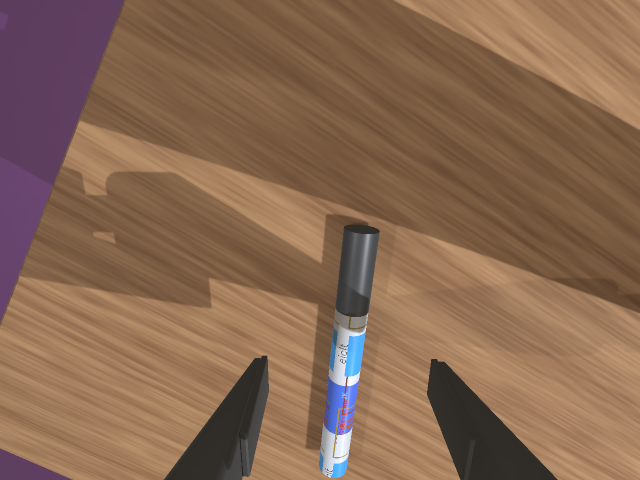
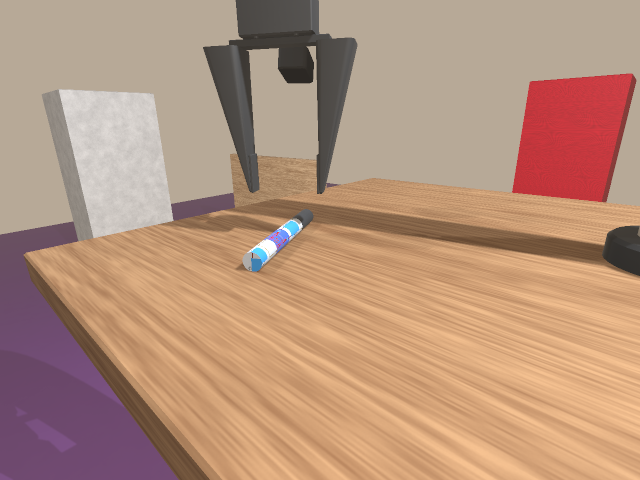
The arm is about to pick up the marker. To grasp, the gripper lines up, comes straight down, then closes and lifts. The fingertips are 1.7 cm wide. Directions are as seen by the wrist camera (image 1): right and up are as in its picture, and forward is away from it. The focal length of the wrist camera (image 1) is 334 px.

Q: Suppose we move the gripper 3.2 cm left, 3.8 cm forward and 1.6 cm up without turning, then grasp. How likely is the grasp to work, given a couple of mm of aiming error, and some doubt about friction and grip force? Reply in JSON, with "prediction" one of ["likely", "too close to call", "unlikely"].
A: {"prediction": "unlikely"}

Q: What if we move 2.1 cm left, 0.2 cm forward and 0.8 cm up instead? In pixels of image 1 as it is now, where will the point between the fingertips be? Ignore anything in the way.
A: [294, 352]

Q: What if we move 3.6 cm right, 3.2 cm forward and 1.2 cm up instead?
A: [417, 322]
